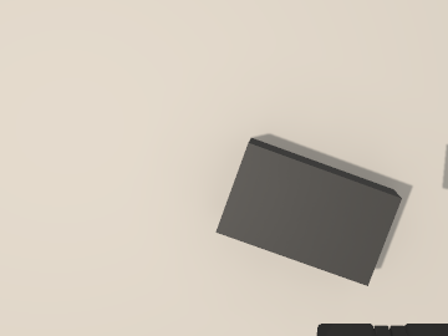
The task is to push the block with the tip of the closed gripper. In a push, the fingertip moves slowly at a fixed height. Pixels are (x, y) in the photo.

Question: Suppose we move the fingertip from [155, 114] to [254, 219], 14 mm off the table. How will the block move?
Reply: It slides, and turns counterclockwise by about 25° (seen from above).
